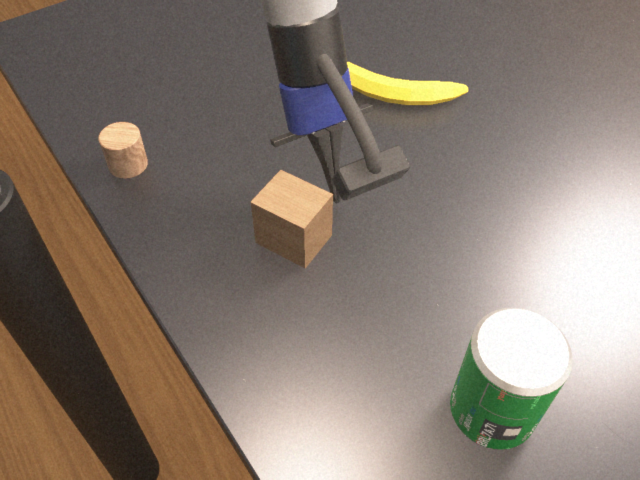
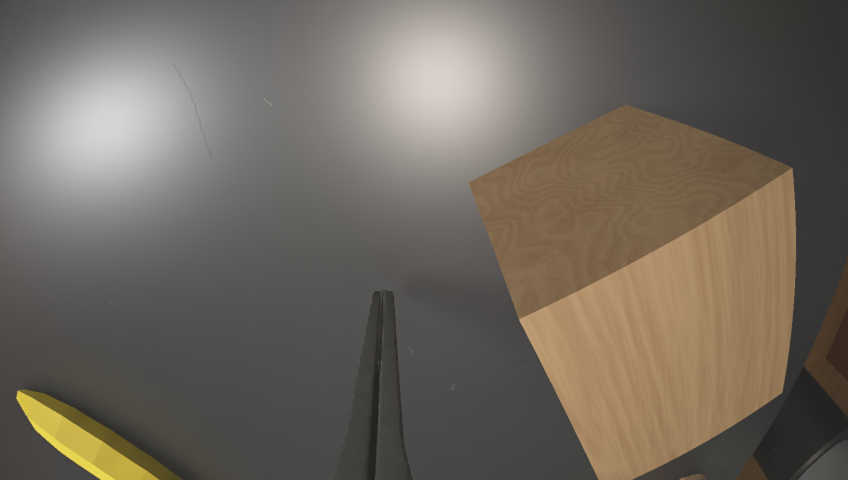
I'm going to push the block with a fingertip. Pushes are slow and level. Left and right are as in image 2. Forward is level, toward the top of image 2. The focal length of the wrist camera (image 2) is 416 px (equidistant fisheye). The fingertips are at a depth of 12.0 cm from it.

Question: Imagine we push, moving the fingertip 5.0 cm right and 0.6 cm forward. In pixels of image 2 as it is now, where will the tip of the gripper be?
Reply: (553, 277)

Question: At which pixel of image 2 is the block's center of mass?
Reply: (629, 284)

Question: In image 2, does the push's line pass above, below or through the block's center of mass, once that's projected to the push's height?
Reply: Below it

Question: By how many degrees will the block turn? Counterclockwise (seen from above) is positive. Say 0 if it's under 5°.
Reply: 9

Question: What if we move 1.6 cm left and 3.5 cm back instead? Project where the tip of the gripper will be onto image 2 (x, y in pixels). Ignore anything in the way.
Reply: (343, 381)

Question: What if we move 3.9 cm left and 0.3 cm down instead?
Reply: (262, 289)

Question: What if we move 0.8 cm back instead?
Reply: (385, 317)

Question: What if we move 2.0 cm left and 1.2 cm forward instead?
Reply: (311, 259)

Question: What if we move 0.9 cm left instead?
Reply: (353, 296)
